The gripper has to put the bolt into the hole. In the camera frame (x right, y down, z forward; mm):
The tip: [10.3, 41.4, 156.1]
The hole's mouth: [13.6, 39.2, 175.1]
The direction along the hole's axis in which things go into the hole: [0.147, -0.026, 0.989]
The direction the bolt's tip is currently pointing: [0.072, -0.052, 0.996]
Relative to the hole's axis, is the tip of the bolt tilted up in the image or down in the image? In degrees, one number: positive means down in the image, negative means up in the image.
-1
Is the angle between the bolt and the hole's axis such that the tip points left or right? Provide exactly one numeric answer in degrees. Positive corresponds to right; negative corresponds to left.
-4
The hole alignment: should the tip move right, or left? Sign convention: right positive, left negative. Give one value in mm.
0
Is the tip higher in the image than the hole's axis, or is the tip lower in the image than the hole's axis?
Lower
